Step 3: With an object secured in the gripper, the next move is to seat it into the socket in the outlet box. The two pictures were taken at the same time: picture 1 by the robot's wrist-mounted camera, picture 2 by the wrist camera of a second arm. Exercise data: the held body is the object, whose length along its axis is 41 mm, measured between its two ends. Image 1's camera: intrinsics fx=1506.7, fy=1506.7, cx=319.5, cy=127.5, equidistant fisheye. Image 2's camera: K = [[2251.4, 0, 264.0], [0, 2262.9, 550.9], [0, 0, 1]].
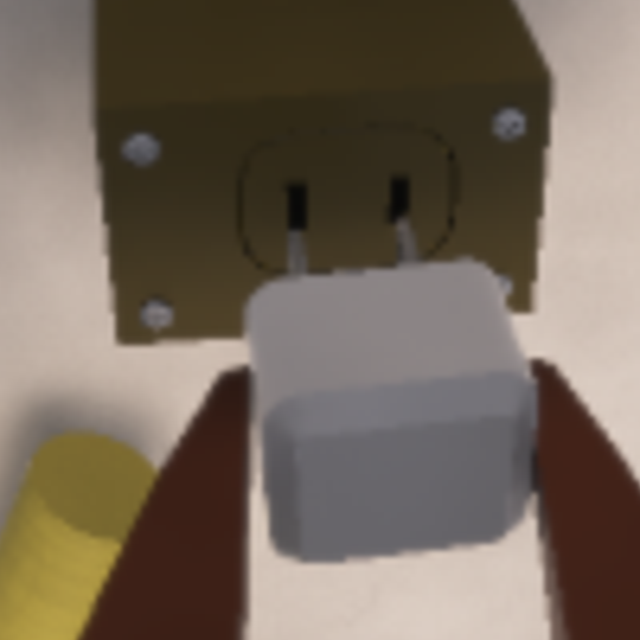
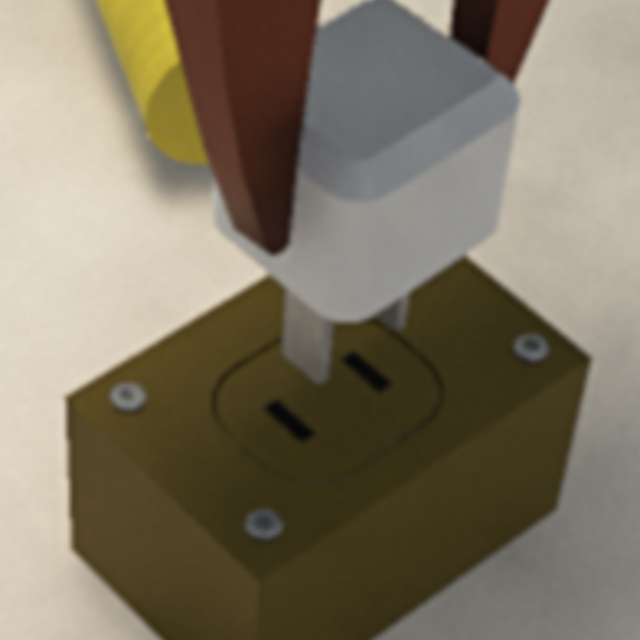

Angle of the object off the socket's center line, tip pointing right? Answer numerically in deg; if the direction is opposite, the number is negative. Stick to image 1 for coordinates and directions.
0

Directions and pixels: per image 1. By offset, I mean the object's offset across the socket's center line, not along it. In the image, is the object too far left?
Yes

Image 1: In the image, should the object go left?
No

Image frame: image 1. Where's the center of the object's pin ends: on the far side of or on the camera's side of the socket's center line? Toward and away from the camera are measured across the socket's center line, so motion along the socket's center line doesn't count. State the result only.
camera's side

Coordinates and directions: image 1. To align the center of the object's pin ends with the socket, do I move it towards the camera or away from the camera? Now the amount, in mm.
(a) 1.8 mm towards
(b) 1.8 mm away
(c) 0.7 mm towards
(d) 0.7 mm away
d
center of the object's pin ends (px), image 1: [348, 245]
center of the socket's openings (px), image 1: [347, 203]
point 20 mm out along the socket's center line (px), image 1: [372, 304]
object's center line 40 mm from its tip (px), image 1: [404, 486]
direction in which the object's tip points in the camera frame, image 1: [-0.12, -0.53, 0.84]
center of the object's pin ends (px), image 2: [343, 342]
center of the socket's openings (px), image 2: [328, 396]
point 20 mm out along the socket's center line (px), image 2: [339, 280]
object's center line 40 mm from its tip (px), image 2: [370, 81]
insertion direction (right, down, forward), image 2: [-0.04, 0.61, 0.79]
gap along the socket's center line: 9.2 mm
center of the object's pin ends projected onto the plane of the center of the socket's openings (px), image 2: [338, 393]
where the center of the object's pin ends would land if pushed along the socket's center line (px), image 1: [337, 201]
